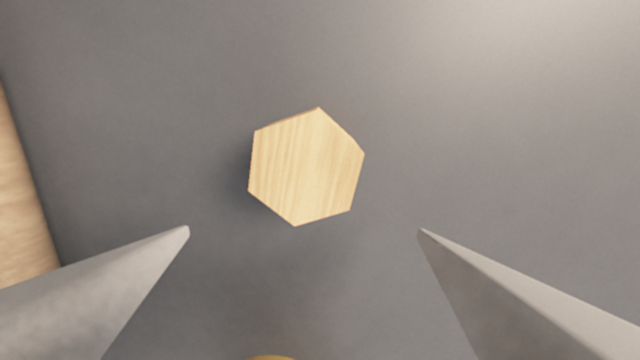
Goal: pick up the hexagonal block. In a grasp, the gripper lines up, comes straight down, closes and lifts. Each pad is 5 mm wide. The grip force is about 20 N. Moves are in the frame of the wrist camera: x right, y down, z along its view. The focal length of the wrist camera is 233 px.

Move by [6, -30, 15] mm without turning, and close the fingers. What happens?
It's held firmly, and lifts cleanly.

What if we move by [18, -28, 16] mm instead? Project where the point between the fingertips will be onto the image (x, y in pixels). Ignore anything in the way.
[343, 166]
